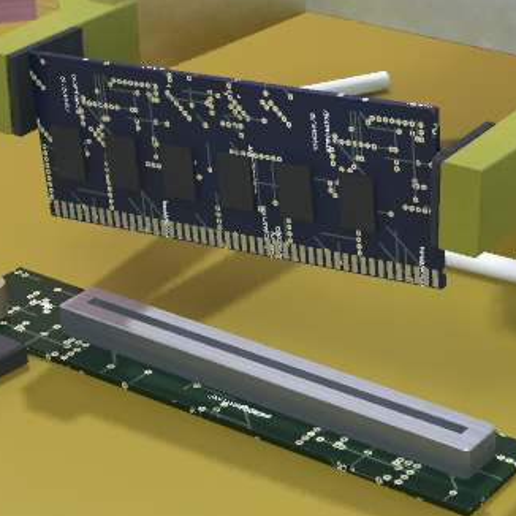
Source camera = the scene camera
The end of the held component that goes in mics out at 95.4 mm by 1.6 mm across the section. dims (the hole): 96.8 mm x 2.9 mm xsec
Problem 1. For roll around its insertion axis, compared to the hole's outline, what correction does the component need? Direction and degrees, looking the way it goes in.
Clockwise 3°
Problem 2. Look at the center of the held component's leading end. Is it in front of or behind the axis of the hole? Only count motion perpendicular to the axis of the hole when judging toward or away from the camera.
behind
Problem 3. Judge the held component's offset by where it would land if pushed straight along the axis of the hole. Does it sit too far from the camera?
Yes.
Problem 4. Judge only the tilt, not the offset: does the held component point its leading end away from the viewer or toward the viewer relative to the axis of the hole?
toward
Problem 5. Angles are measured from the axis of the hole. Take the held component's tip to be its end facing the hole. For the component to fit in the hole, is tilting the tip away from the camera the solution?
Yes
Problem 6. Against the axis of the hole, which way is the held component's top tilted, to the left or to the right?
left
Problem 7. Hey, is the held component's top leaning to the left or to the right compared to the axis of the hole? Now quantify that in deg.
left, 4°
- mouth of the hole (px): (266, 361)
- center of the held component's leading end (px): (237, 249)
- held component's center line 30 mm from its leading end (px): (224, 108)
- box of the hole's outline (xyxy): [90, 298, 463, 432]
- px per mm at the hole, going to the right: 4.8
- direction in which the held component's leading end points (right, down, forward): [0.03, 0.90, 0.44]
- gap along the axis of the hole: 25 mm
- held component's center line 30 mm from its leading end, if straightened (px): (234, 111)
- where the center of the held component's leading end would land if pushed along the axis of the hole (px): (240, 356)
